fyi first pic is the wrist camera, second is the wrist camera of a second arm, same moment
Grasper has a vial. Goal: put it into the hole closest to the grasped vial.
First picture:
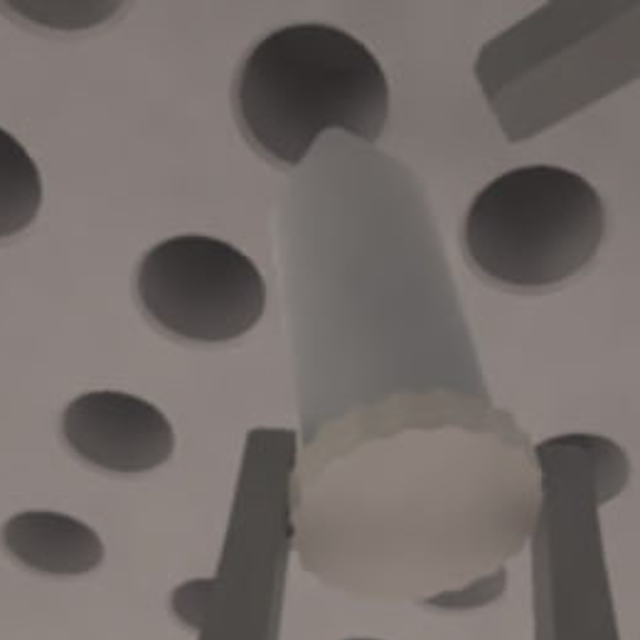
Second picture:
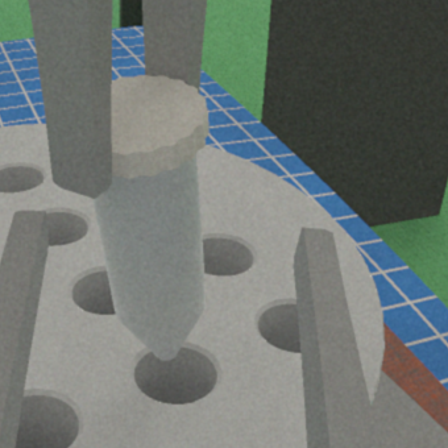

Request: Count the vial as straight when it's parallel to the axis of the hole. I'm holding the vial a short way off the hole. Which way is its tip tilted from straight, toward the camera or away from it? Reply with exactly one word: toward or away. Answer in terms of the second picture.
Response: away

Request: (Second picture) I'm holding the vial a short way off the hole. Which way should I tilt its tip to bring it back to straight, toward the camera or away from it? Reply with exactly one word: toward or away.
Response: toward

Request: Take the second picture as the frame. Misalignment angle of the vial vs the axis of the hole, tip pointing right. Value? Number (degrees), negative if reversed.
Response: 6

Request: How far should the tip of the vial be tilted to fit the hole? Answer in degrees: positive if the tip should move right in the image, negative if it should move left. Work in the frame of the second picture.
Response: -6°

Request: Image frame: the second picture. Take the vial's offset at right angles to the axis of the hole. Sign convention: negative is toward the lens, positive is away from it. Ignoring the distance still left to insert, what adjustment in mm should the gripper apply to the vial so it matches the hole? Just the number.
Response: 2.9

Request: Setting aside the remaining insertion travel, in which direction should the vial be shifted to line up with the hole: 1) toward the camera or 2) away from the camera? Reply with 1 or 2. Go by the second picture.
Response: 2

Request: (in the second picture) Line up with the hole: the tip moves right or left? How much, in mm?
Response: right, 2.9 mm

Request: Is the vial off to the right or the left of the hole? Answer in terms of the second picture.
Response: It's off to the left.

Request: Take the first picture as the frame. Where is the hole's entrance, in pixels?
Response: (313, 104)

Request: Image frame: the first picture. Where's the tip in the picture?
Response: (333, 145)

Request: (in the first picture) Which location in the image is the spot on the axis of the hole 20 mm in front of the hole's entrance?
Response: (302, 172)

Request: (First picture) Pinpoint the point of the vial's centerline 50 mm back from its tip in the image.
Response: (380, 352)

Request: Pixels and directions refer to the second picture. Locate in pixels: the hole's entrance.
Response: (175, 371)

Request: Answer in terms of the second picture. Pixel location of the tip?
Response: (166, 352)

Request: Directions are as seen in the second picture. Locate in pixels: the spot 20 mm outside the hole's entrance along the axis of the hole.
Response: (178, 318)

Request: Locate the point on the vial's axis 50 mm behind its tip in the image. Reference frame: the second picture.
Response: (149, 218)

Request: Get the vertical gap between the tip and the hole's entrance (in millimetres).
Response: 10.0 mm

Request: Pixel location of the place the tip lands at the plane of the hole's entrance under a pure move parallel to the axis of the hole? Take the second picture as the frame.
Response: (165, 377)

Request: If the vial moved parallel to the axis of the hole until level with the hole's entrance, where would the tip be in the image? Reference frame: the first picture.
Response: (337, 111)
